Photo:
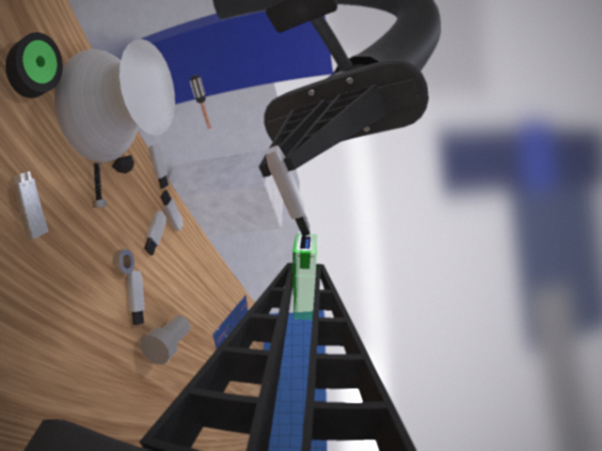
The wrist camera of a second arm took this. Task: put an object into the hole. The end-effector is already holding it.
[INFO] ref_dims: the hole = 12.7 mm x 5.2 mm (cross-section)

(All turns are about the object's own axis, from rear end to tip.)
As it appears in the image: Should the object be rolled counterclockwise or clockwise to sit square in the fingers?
clockwise
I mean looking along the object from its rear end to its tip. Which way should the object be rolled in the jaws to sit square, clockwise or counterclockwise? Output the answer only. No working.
clockwise
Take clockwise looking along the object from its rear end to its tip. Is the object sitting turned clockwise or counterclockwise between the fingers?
counterclockwise
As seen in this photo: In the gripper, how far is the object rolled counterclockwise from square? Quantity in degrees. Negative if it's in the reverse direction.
22
